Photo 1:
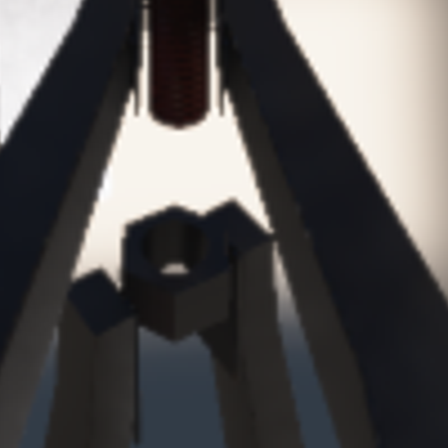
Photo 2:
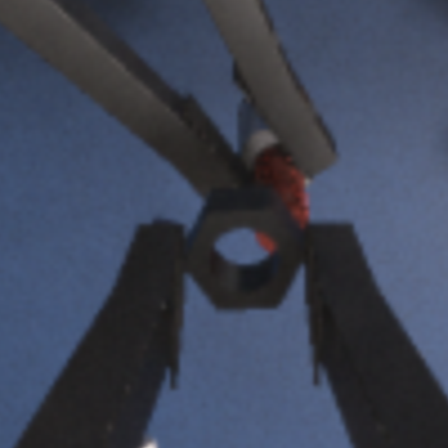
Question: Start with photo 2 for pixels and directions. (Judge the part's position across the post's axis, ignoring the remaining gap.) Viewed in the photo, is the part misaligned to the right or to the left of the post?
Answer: Left
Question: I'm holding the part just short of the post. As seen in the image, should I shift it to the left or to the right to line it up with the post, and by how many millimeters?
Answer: To the right, 7.3 mm
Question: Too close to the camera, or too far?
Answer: Too close.
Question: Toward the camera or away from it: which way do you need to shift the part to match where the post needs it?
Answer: Away
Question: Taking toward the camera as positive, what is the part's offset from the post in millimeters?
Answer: 10.2 mm
